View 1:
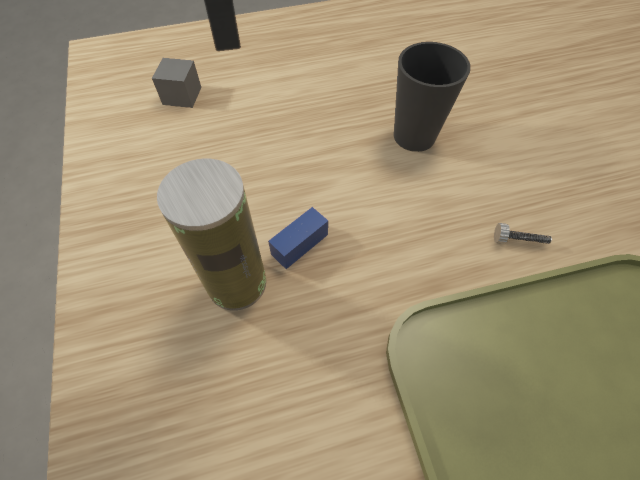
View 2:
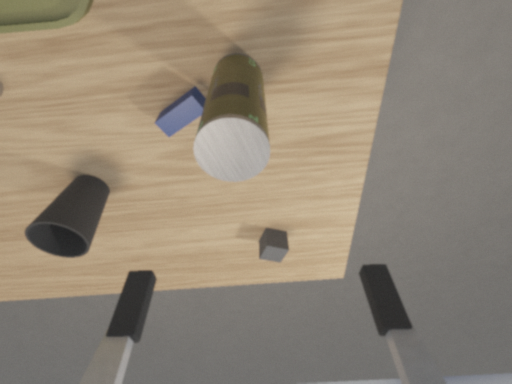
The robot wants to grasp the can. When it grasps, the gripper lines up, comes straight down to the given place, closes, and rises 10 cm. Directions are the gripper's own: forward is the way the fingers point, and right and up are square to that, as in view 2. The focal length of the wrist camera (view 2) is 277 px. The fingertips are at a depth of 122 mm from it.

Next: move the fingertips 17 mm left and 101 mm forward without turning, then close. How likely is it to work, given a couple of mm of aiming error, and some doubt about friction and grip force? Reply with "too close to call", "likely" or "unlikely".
likely

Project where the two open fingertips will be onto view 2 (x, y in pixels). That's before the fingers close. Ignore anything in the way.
[167, 146] and [293, 143]

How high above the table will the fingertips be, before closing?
127 mm
